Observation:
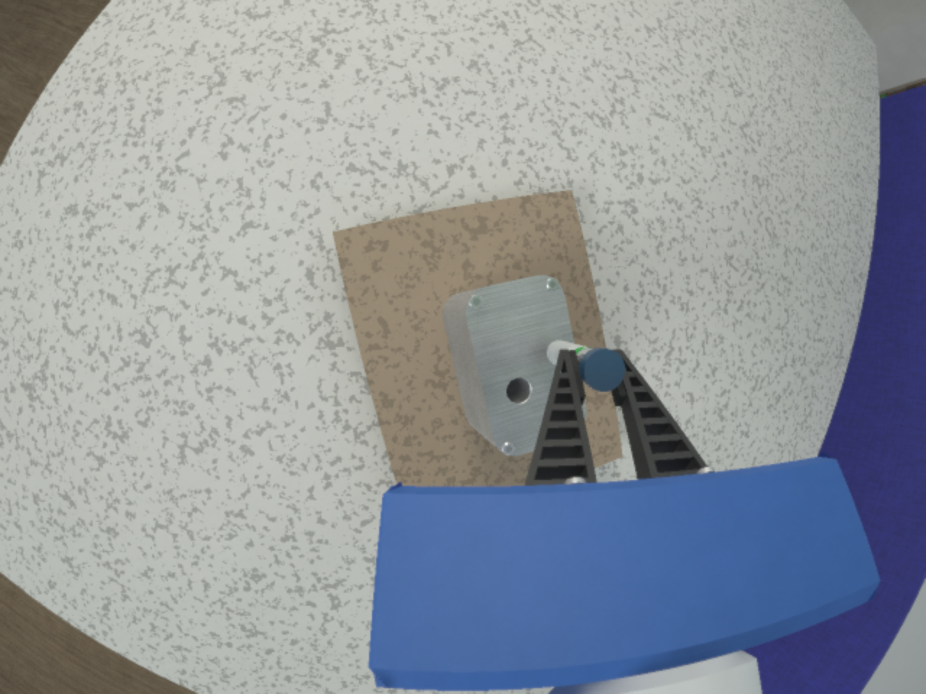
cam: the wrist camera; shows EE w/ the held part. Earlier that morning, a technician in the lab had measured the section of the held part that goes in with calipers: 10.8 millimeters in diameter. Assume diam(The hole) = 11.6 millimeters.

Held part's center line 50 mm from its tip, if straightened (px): (622, 362)
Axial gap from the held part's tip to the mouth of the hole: 8 mm
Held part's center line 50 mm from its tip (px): (589, 364)
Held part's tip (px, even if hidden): (558, 352)

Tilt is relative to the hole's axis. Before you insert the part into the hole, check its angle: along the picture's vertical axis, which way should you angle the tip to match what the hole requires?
Down

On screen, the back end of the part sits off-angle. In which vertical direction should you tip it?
Up

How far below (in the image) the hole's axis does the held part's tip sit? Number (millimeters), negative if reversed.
-21
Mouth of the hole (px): (518, 390)

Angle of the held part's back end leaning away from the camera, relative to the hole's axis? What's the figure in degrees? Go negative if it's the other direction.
-13

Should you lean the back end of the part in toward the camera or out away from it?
away
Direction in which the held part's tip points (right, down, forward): [0.00, -0.07, 1.00]

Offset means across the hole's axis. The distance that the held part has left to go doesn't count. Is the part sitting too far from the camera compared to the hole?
Yes

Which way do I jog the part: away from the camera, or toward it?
toward
